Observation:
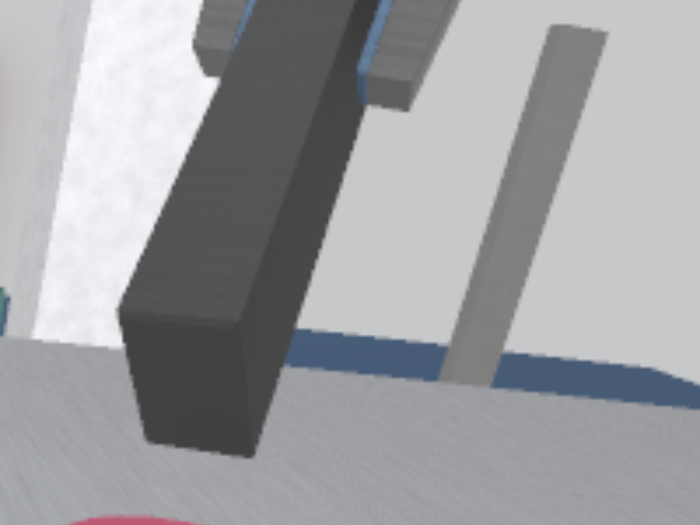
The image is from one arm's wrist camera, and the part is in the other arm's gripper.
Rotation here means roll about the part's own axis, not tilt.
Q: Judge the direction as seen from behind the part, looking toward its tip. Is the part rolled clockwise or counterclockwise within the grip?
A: Clockwise
